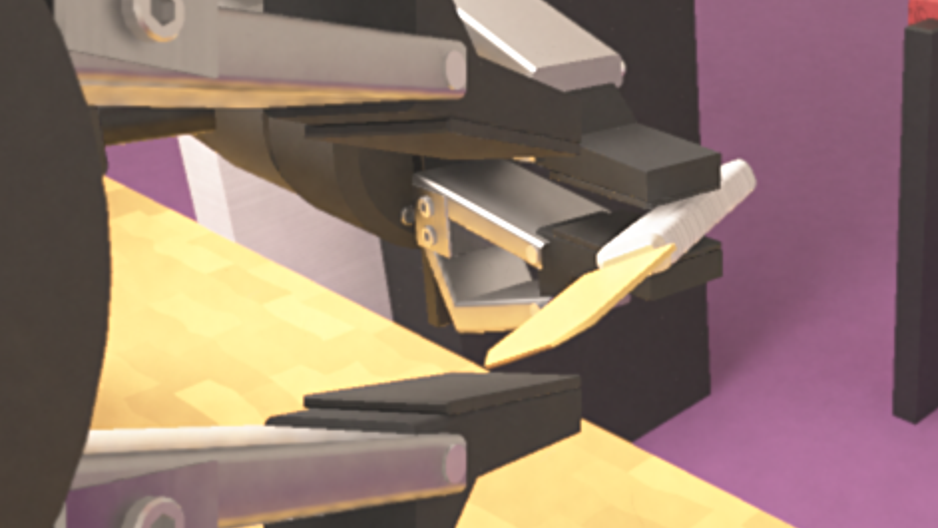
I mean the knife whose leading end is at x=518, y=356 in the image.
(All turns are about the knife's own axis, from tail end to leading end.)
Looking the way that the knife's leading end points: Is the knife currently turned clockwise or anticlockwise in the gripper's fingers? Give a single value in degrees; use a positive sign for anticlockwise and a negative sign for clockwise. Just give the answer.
-24
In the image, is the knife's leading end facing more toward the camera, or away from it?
Toward
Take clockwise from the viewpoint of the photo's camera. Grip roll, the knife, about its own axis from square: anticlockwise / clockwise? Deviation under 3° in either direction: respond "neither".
Anticlockwise
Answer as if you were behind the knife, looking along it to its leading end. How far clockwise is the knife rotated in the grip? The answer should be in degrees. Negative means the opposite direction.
24
